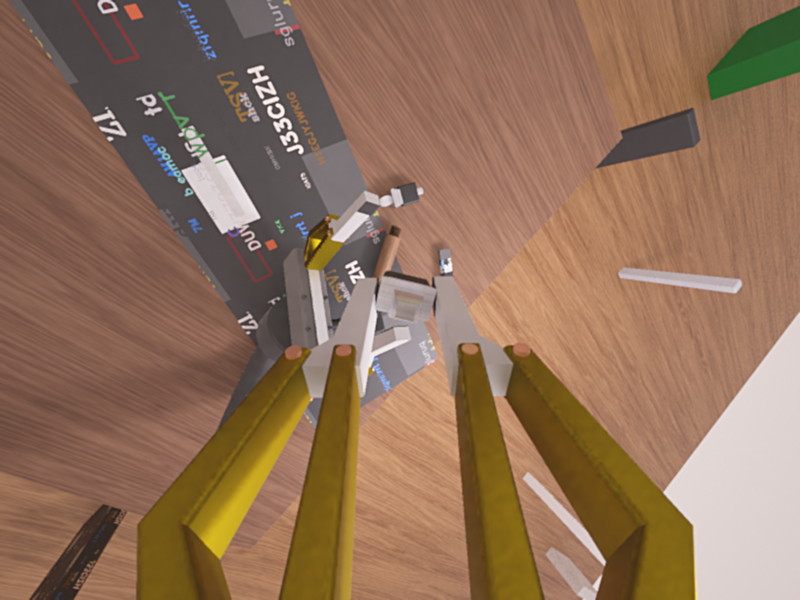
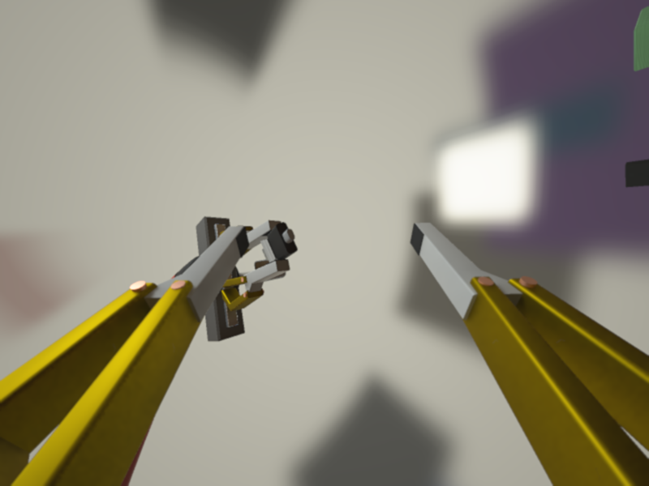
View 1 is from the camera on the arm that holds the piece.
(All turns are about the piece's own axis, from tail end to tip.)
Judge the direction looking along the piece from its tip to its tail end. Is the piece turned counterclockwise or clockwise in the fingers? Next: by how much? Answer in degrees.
Counterclockwise, 14 degrees
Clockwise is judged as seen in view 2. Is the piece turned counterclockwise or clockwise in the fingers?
Counterclockwise
